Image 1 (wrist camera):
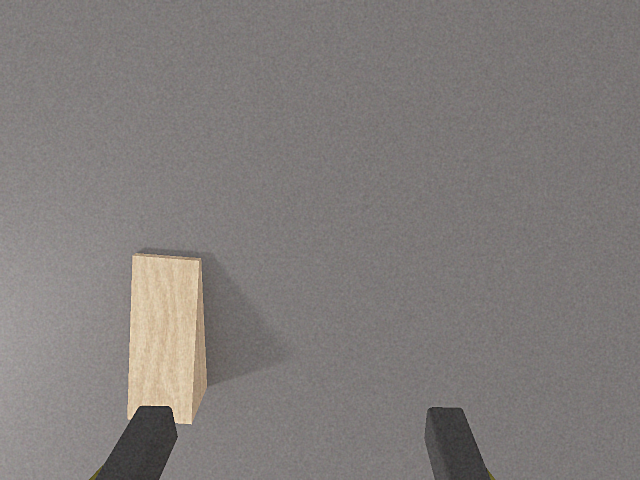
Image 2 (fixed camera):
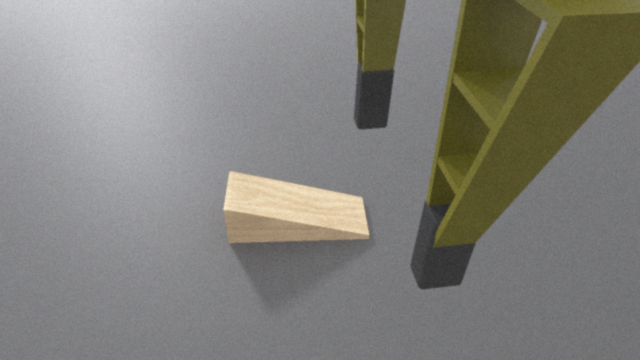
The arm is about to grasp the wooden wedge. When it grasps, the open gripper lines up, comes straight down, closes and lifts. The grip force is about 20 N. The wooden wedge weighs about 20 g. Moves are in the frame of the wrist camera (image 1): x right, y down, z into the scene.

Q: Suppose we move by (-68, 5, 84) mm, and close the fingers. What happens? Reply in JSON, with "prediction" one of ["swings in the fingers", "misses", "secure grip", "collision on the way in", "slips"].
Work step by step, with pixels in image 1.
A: Open fingertips: (99, 350) and (236, 350)
Their height above the table: 11 mm
Way in: clear.
The fingers overlap it by 8 mm from their tips.
Width at the pads: 31 mm
Once gripped, the pads press on it about 5° from head-on.
Weight: about 20 g
Center of mass: (168, 352), 3 mm horizontally from the middle of where it's gripped
The pads can hold that.
Answer: {"prediction": "secure grip"}

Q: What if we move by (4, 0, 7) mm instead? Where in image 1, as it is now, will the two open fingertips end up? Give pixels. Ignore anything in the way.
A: (197, 410) and (432, 411)

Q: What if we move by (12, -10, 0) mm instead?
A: (220, 385) and (471, 385)
